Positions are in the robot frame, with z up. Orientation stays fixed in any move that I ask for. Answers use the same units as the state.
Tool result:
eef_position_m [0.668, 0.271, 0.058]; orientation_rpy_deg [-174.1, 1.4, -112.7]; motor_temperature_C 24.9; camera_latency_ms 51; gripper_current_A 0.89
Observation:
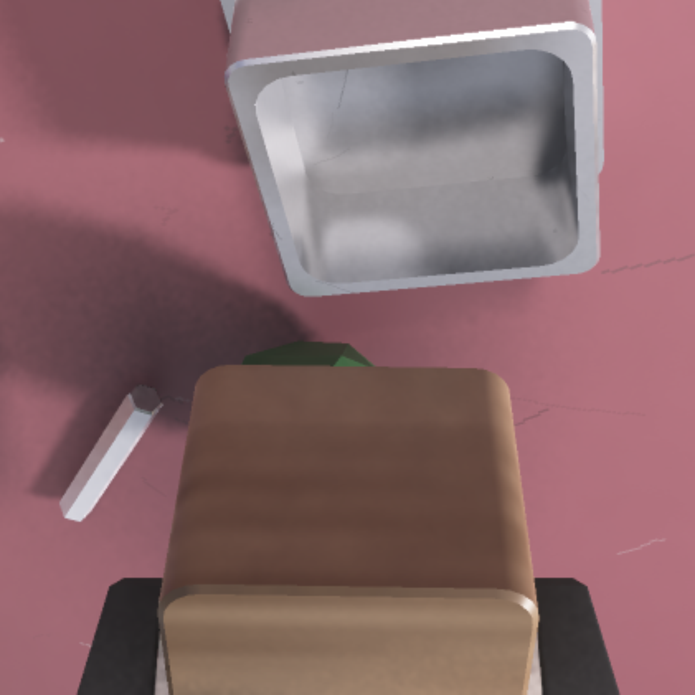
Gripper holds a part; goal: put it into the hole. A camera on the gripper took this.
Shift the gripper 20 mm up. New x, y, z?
[0.668, 0.271, 0.078]
